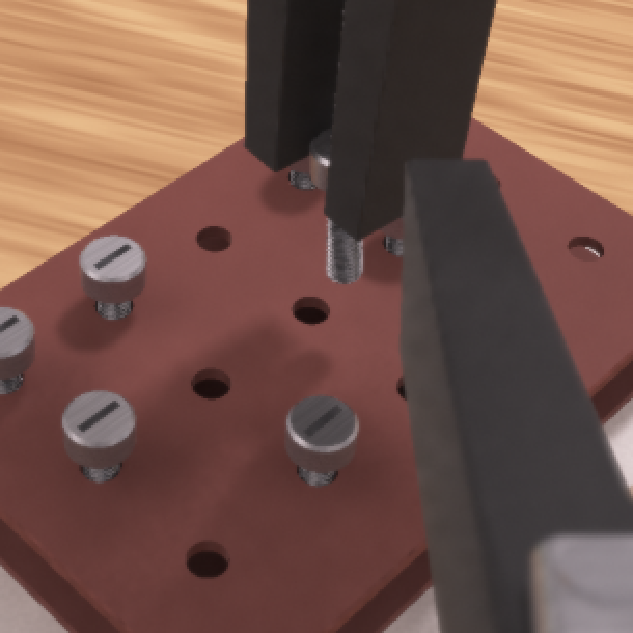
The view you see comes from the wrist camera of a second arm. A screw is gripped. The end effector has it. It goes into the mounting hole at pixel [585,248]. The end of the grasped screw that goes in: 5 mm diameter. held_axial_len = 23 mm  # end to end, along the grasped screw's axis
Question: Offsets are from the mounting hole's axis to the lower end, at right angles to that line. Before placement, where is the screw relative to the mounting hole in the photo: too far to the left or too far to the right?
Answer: It's too far to the left.
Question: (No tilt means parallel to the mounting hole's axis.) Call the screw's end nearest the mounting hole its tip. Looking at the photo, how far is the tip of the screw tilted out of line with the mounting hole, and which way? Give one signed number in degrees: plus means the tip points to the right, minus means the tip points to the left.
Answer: 5.0°
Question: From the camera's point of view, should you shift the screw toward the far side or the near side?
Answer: The far side
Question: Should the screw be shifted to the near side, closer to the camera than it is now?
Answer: No
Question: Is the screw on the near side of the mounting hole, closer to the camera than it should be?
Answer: Yes
